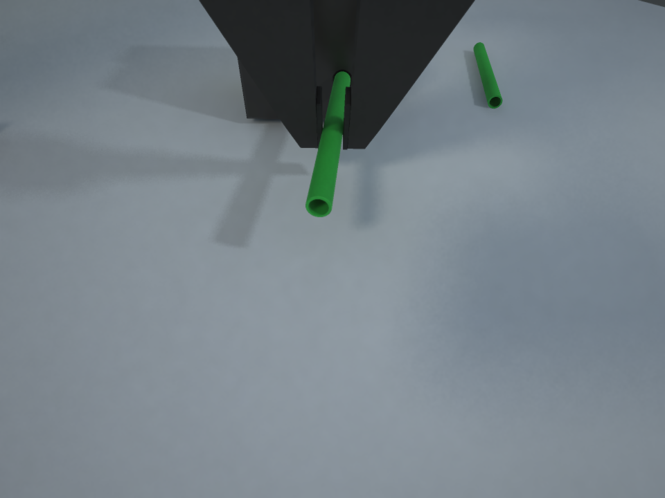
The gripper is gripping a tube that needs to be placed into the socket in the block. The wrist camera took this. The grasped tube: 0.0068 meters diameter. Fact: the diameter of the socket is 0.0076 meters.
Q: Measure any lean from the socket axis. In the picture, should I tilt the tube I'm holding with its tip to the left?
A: Yes

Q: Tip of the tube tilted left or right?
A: Right

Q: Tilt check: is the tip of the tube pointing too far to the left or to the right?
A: right

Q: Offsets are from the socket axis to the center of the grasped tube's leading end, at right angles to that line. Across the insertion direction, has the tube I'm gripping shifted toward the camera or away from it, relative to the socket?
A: It has shifted toward the camera.

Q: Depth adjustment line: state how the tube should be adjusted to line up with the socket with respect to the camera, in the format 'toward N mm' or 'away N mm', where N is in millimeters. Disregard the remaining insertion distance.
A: away 1.0 mm

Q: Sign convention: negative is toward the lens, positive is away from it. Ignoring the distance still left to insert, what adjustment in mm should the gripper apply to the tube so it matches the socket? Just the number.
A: 1.0
